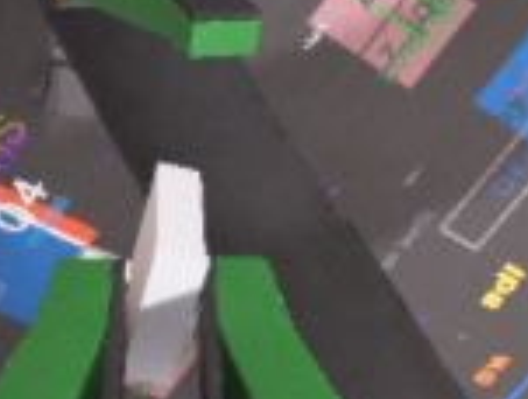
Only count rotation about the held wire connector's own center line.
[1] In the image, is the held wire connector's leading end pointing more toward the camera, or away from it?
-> away

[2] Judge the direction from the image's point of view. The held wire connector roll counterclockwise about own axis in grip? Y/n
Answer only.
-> no

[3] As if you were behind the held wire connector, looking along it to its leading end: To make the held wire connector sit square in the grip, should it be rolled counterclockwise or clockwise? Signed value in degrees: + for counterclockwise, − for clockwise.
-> 13
